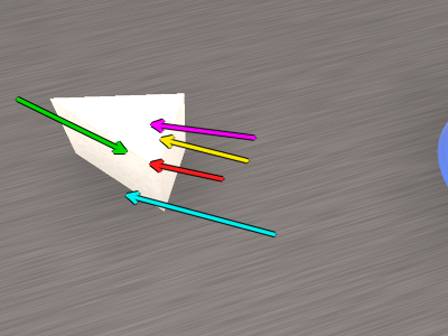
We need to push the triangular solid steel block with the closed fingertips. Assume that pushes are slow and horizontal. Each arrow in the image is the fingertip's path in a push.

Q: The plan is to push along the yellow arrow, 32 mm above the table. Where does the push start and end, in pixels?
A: From [247, 160] to [162, 139]

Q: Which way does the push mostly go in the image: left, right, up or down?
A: left

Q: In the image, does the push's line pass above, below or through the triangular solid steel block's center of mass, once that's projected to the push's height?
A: Through it

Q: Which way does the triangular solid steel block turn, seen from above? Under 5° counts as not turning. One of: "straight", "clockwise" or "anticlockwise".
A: straight
